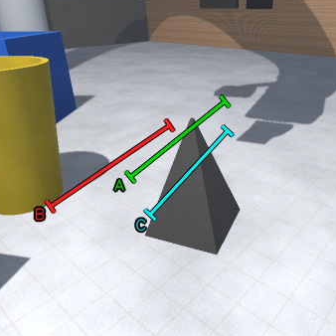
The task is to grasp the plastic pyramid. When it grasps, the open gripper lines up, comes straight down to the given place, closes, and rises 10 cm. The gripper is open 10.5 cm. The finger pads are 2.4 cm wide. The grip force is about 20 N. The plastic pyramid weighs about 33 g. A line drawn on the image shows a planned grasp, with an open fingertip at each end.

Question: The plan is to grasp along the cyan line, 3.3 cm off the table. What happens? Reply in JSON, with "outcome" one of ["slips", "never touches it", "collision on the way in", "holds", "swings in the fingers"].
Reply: {"outcome": "holds"}
